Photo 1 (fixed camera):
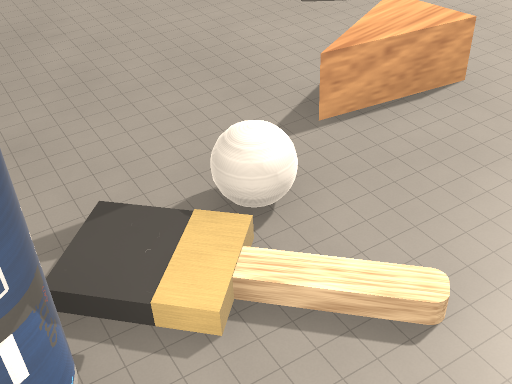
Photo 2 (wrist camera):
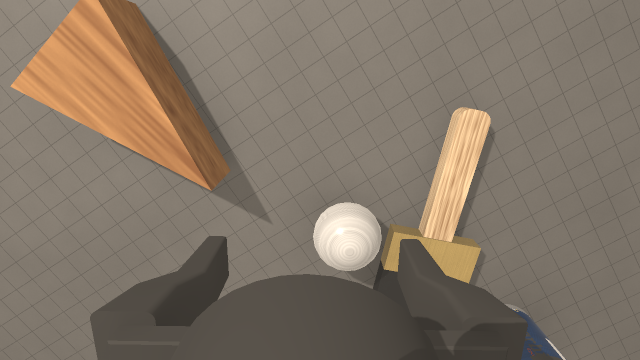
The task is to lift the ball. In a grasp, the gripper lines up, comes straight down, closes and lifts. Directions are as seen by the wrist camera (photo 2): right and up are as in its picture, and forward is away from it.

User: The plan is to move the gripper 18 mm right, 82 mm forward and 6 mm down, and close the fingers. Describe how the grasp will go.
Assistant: It's held firmly, and lifts cleanly.
